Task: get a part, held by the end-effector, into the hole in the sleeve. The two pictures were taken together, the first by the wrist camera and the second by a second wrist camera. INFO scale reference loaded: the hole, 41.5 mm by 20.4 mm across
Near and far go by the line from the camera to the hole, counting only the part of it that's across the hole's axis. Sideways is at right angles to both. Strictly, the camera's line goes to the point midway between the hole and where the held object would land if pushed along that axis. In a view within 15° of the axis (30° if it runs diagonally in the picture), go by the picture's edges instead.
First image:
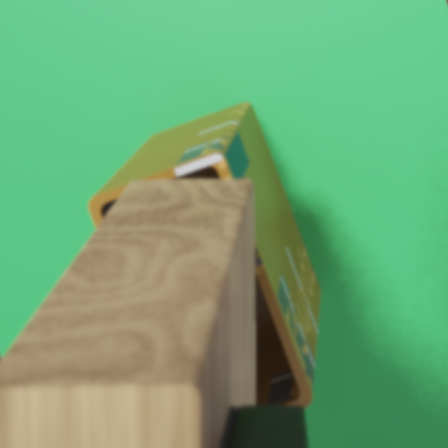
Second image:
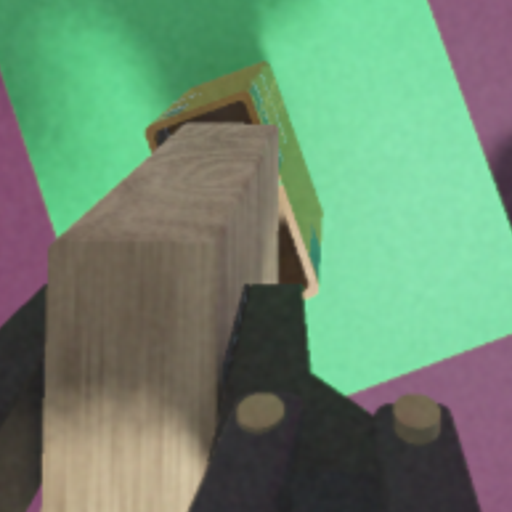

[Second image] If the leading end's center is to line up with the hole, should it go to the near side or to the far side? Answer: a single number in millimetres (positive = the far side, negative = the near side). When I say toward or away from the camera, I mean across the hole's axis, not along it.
-1.2
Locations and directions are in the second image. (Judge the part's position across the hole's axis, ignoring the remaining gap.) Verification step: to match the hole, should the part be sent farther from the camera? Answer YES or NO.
NO
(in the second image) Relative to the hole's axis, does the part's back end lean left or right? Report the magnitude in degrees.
Left, 2°
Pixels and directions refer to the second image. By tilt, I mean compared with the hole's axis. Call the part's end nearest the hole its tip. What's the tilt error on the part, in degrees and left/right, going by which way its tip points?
2° right
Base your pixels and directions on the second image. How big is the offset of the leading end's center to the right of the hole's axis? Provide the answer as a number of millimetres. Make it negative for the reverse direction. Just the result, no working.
0.9
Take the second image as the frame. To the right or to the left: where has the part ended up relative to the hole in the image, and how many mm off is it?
To the right, 0.9 mm
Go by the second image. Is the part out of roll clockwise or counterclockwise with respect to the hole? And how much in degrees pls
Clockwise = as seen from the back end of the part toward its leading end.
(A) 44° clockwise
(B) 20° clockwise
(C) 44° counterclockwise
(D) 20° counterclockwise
B
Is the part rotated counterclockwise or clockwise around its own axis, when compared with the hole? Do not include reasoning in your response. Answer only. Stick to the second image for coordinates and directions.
Clockwise
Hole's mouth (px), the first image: (200, 302)
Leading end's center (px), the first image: (192, 306)
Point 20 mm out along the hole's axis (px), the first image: (174, 368)
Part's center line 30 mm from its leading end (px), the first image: (152, 424)
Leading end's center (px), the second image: (229, 226)
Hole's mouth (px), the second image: (231, 210)
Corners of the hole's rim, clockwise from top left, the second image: (151, 132), (243, 98), (311, 288), (218, 323)
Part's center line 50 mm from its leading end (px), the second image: (147, 389)
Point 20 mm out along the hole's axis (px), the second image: (212, 254)
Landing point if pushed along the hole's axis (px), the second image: (232, 217)
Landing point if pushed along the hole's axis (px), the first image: (198, 293)
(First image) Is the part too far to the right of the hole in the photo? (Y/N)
N
